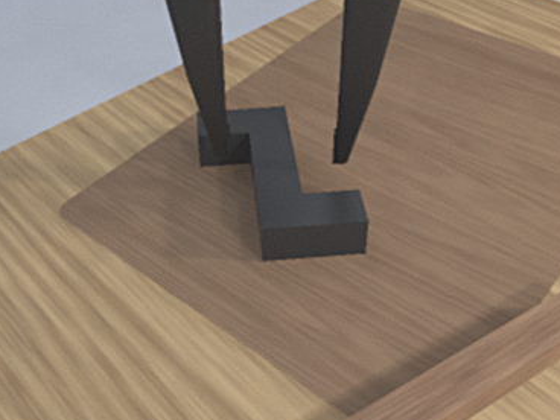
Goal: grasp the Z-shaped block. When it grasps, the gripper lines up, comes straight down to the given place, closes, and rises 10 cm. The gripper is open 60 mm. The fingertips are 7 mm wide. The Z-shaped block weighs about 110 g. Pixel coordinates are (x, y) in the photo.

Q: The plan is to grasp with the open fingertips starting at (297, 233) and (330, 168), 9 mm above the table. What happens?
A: A finger hits the Z-shaped block on the way in.
